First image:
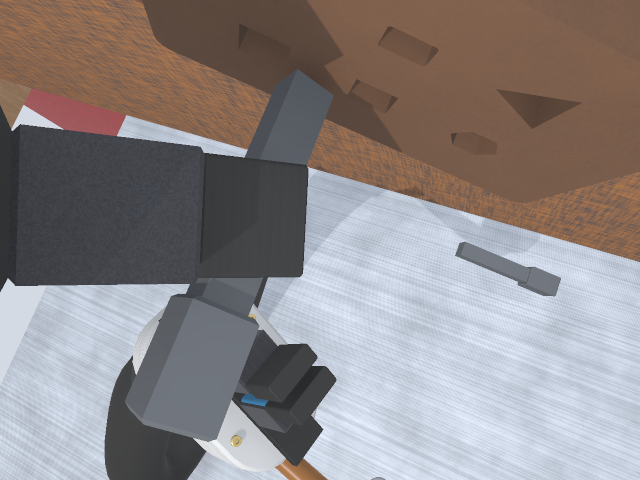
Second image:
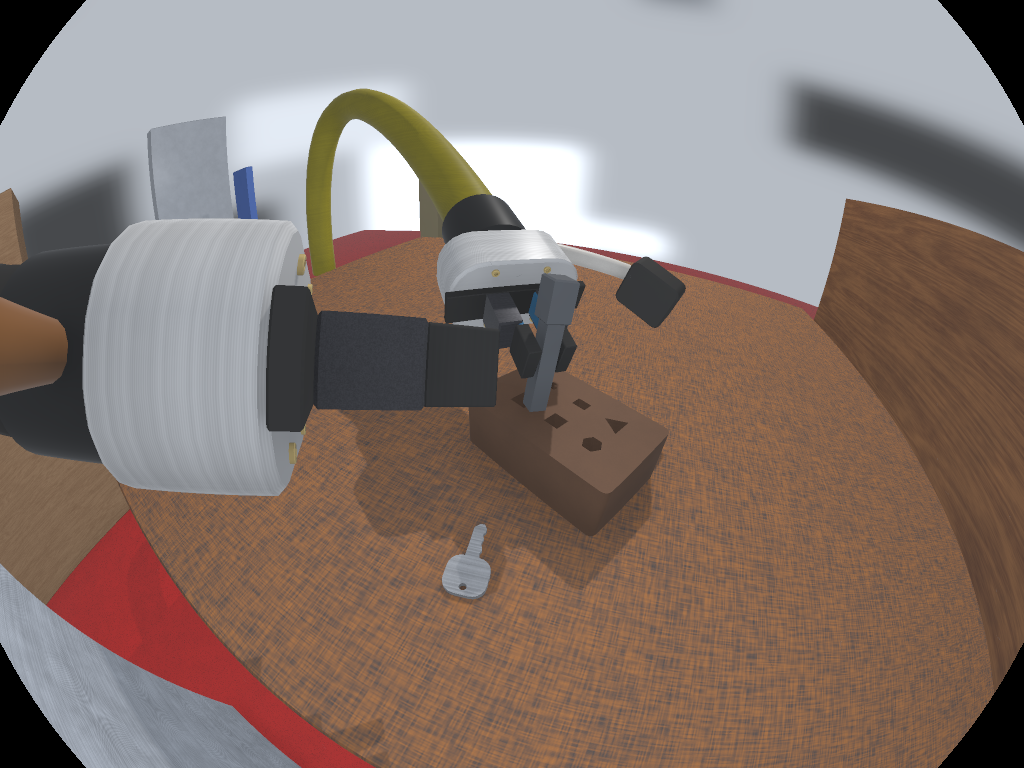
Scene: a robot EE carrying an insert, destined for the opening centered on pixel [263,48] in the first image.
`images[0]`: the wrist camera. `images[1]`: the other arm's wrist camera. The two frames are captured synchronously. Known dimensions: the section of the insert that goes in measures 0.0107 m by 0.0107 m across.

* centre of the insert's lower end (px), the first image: (304, 90)
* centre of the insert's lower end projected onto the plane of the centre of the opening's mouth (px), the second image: (533, 411)
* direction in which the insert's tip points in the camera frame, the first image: [0.33, -0.90, 0.28]
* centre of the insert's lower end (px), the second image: (534, 406)
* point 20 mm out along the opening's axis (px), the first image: (230, 125)
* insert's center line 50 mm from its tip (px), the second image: (550, 329)
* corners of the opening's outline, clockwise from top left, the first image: (238, 23), (290, 47), (285, 70), (238, 49)
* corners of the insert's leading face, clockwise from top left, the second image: (522, 402), (538, 401), (545, 410), (529, 412)
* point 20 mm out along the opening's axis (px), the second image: (525, 373)
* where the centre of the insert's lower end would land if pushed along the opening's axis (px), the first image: (309, 76)
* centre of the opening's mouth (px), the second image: (524, 399)
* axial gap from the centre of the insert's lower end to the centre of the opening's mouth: 3.6 mm
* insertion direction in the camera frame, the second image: [-0.04, 0.83, 0.56]
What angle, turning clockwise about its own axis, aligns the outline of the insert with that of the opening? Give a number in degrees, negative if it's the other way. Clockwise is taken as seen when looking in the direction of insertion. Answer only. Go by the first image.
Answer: -21
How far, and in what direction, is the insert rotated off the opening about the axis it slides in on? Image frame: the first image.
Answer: 21 degrees clockwise
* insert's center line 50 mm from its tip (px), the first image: (225, 282)
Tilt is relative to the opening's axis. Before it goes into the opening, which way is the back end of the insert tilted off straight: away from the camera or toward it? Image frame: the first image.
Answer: The back end is tilted 9° toward the camera.
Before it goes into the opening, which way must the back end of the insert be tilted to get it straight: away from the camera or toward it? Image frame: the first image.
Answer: The back end must be tilted 9° away from the camera.
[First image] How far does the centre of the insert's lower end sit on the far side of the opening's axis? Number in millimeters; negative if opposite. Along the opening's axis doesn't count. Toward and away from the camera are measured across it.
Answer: 2.6
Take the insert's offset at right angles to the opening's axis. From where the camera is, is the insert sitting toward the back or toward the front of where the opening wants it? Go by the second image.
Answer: front
